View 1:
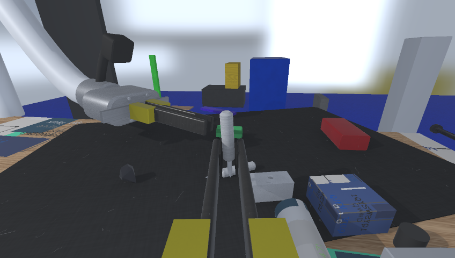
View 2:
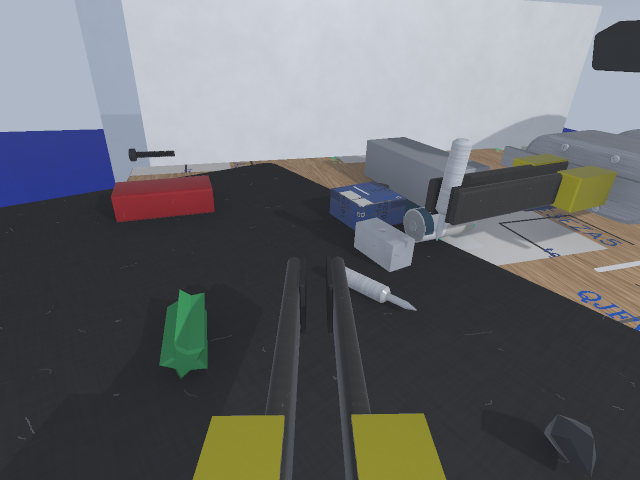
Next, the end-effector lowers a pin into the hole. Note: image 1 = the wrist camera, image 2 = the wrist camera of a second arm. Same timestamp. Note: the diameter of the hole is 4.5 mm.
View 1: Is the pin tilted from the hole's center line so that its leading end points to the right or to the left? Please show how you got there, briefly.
Leading end at [230, 177]
50 mm back along its center line: [226, 126]
If it were straight, that would be at [229, 125]
The difference has a component of 2.6 px to the left
At about 1.24 px/mm, that's 2.6 / 1.24 = 2.1 mm
Its top leans asin(2.1 / 50) = 2° that way, so its leading end points to the right
Answer: Right

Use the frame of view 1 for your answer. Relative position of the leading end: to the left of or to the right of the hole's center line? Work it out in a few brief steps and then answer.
Leading end at [230, 177], hole at [270, 177]
Gap along the axis ≈ 8.8 mm
Pushed straight in, it lands at [230, 185]
Its miss has a component of 39.9 px to the left
Scale that way ≈ 1.07 px/mm
Offset = 39.9 / 1.07 = 37.3 mm
Answer: Left

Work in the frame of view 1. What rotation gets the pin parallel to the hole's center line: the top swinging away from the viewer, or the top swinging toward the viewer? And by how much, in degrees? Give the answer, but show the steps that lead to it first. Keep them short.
If it were straight, the pin would be seen about 54° from end-on
It's seen about 52° from end-on
Its top leans 54 - 52 = 2° toward the viewer, so its leading end points away from the viewer
Answer: 2° away

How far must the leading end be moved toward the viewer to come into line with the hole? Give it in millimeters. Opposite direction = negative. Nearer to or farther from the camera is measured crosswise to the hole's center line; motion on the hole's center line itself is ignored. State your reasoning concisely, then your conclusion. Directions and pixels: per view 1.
View 1: leading end at [230, 177], hole at [270, 177]
View 2: leading end at [436, 240], hole at [382, 230]
Let g be the gap along the axis, d the offset away from view 1's camera, and s the offset to the right in view 1
s ≈ -37.5 mm
In view 1 it looks -5.0 mm out along the axis: 0.82 g + 0.57 d + 0.07 s = -5.0
In view 2 it looks 33.3 mm across the axis (right is positive): -0.87 d - 0.49 s = 33.3
Solving: g = 9.0 mm, d = -17.2 mm
Answer: -17.2
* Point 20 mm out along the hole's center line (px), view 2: [385, 203]
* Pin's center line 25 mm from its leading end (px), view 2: [446, 203]
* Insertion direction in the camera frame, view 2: [-0.03, 0.89, 0.46]
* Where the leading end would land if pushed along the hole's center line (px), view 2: [434, 252]

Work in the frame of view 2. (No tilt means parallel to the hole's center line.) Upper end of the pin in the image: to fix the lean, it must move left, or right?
left

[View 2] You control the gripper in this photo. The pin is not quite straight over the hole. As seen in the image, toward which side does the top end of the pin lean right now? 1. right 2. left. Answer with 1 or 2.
1
